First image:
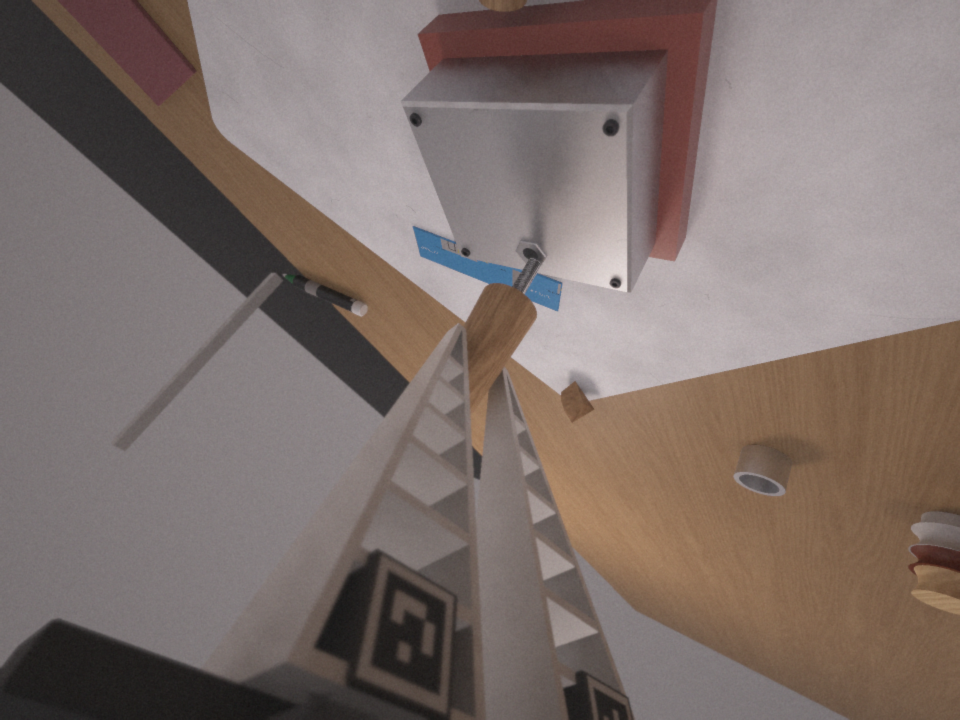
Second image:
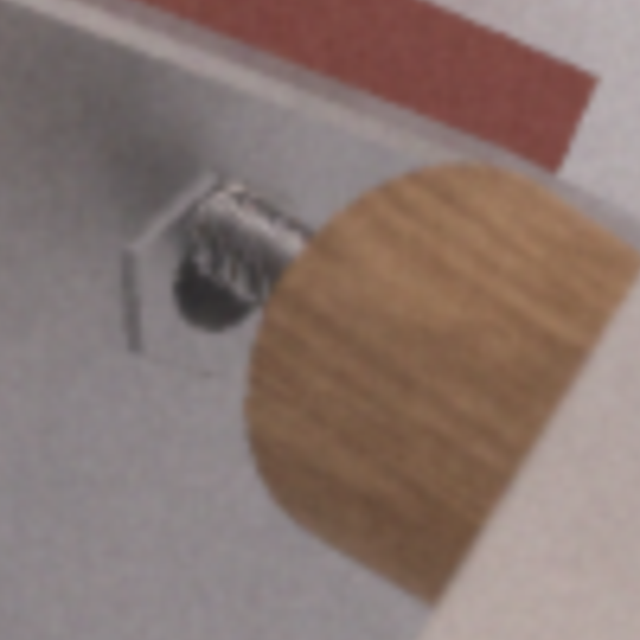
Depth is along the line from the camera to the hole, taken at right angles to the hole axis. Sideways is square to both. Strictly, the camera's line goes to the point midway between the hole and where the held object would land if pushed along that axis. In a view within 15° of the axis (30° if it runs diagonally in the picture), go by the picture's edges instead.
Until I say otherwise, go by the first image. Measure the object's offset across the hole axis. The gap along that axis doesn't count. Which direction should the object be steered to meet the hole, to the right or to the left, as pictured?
It should be steered to the left.
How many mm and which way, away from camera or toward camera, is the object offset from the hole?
2 mm away from the camera.
